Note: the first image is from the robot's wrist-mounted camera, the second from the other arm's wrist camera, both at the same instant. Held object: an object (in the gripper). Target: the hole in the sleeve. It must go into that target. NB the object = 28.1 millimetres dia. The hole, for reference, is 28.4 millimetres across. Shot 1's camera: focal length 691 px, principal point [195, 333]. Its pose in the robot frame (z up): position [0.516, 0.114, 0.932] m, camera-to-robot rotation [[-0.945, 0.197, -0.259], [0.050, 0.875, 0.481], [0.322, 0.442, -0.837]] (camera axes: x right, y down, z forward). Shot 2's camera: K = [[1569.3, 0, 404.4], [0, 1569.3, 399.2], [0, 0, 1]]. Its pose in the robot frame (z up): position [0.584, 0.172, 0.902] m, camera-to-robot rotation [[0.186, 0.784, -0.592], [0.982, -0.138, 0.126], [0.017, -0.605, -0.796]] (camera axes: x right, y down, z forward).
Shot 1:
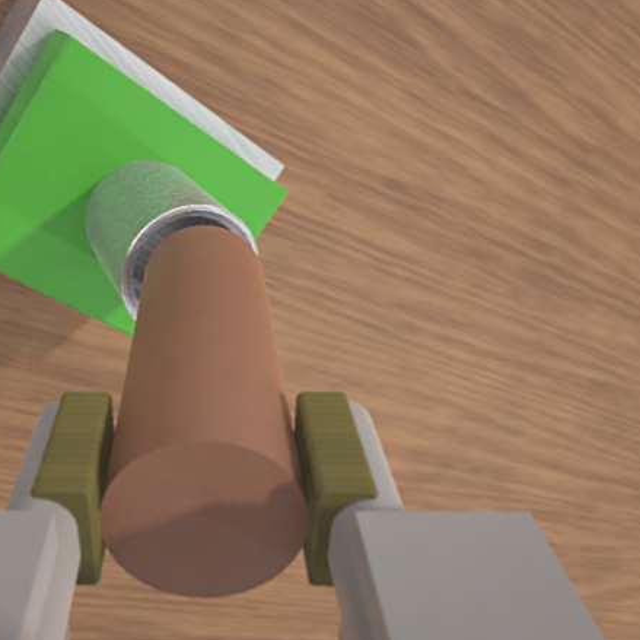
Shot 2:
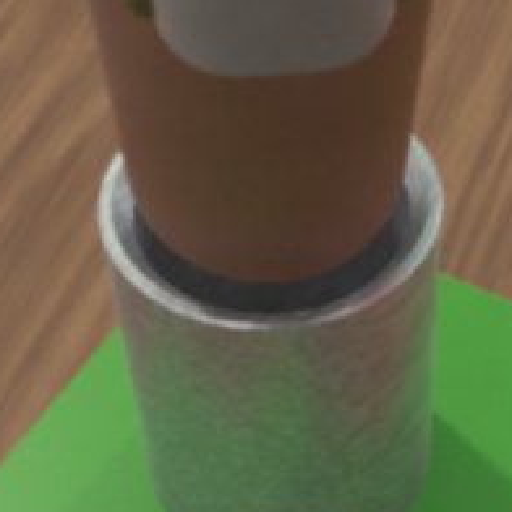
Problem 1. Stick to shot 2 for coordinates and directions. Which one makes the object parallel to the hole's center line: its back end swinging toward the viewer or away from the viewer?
Away

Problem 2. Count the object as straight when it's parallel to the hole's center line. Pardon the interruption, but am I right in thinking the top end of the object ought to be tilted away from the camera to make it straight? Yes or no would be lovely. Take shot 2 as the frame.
Yes

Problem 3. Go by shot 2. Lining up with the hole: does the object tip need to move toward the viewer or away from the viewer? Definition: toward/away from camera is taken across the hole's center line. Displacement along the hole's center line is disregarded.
Toward

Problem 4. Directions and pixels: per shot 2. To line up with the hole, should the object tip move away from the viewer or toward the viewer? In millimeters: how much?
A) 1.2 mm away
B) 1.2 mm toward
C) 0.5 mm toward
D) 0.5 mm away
B

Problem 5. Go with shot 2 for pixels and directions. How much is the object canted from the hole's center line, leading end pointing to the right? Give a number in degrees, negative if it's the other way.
-1
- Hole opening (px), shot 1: [192, 275]
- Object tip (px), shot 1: [203, 282]
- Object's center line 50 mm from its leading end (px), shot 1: [203, 403]
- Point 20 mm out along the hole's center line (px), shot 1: [221, 310]
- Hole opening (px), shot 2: [271, 194]
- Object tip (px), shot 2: [266, 152]
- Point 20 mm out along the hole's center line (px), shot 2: [259, 39]
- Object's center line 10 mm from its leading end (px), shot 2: [264, 103]
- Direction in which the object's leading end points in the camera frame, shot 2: [-0.07, 0.31, 0.95]
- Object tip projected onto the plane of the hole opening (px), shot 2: [268, 186]
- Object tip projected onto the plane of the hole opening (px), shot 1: [197, 274]
